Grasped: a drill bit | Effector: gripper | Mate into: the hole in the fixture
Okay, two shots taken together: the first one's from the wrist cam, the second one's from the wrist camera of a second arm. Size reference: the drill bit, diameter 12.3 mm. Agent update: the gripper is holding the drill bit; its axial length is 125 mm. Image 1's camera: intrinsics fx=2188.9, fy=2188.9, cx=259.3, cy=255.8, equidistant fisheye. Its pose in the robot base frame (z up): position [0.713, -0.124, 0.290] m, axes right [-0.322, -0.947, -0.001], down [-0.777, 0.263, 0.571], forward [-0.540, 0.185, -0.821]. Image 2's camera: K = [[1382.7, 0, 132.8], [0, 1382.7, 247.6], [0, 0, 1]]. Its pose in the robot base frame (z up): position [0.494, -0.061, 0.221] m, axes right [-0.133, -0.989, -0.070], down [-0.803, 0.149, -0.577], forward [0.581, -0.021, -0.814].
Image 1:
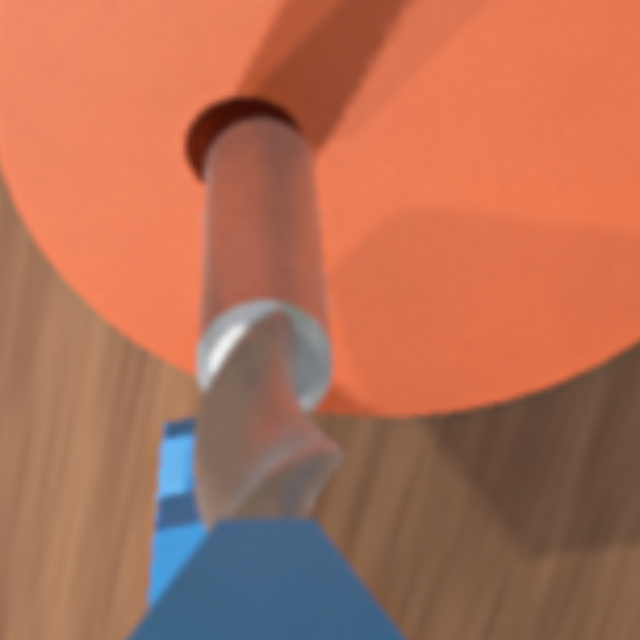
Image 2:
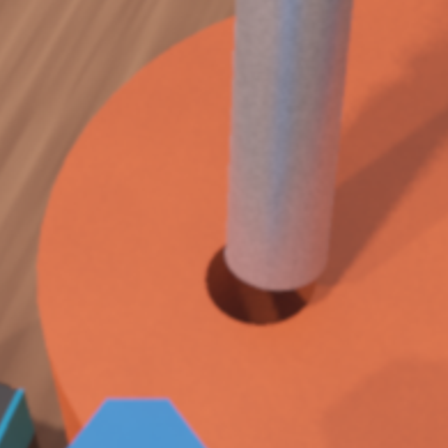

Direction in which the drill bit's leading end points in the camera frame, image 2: [0.01, 0.75, 0.66]
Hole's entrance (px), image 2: (260,278)
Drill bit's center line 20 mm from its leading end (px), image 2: (285,130)

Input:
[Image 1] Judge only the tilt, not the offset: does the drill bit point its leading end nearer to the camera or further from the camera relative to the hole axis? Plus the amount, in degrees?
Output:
Further, 13.8°

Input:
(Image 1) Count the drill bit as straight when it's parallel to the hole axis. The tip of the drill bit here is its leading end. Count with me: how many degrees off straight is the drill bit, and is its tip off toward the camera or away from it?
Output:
13.8 degrees, away from the camera.

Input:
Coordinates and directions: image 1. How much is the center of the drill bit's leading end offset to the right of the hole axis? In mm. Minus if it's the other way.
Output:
1.9

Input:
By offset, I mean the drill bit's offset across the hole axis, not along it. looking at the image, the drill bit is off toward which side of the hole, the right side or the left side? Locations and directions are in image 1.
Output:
the right side
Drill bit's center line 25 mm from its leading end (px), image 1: (262,246)
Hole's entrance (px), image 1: (244,147)

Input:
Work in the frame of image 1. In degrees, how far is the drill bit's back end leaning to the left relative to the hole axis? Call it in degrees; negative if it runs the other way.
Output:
-0.4

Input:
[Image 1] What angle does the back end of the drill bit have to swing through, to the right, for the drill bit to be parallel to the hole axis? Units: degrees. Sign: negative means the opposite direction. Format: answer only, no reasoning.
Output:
-0.4
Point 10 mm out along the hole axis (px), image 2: (260,231)
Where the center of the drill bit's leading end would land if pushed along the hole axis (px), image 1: (260,148)
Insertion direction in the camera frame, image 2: [0.07, 0.58, 0.81]
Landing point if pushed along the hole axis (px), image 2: (275,281)
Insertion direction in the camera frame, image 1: [0.00, -0.57, 0.82]
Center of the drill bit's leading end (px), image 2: (275,262)
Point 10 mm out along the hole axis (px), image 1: (243,195)
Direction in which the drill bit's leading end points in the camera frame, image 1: [-0.01, -0.36, 0.93]
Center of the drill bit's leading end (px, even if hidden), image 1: (260,167)
